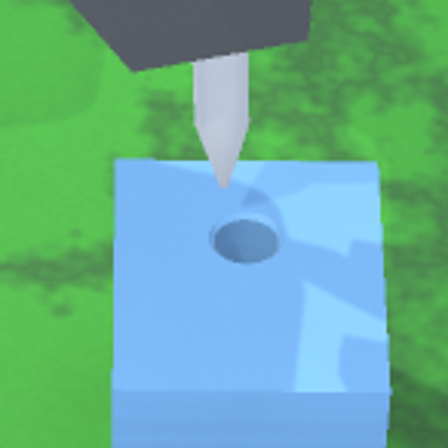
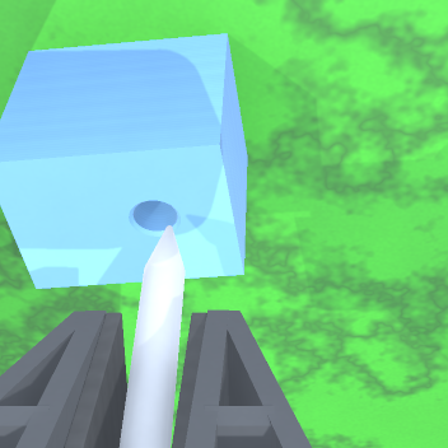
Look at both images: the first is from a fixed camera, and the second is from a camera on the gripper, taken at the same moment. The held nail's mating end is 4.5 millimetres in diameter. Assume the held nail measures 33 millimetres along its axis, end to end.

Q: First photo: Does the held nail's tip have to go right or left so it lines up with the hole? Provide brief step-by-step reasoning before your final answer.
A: Tip at [224, 186], hole at [246, 237]
Gap along the axis ≈ 3.4 mm
Pushed straight in, it lands at [223, 217]
Its miss has a component of 24.0 px left
Scale that way ≈ 11.8 px/mm
Offset = 24.0 / 11.8 = 2.0 mm
Answer: Right
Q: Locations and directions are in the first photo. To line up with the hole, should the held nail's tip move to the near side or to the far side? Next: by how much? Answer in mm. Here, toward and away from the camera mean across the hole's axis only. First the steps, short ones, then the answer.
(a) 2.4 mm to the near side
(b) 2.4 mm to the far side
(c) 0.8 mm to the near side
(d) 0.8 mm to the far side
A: The first photo: tip at [224, 186], hole at [246, 237]
The second photo: tip at [169, 227], hole at [154, 218]
Let g be the gap along the axis, d the offset away from the first photo's camera, and s the offset to the right in the first photo
s ≈ -2.0 mm
In the first photo it looks 4.1 mm out along the axis: 0.74 g + 0.68 d = 4.1
In the second photo it looks 1.8 mm across the axis (right is positive): 0.97 d + 0.25 s = 1.8
Solving: g = 3.4 mm, d = 2.4 mm
Answer: a
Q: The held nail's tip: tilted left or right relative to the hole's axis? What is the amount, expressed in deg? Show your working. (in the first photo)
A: Tip at [224, 186]
10 mm back along its center line: [221, 90]
If it were straight, that would be at [227, 92]
The difference has a component of 6.3 px left
At about 12.22 px/mm, that's 6.3 / 12.22 = 0.5 mm
Its tail end leans asin(0.5 / 10) = 3° that way, so its tip points right
Answer: Right, 3 deg
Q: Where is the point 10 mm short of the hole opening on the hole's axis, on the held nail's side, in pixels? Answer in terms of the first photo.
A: [250, 145]
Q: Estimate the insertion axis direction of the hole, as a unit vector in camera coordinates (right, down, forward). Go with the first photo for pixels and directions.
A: [-0.02, 0.60, 0.80]
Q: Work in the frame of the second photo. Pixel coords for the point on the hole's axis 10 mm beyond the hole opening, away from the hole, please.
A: [144, 285]
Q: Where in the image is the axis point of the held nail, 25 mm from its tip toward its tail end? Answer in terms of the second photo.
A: [147, 424]
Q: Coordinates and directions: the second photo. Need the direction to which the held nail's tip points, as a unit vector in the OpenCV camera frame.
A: [-0.02, -0.55, 0.84]
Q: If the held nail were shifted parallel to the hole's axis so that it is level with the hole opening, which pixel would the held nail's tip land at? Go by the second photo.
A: [172, 206]
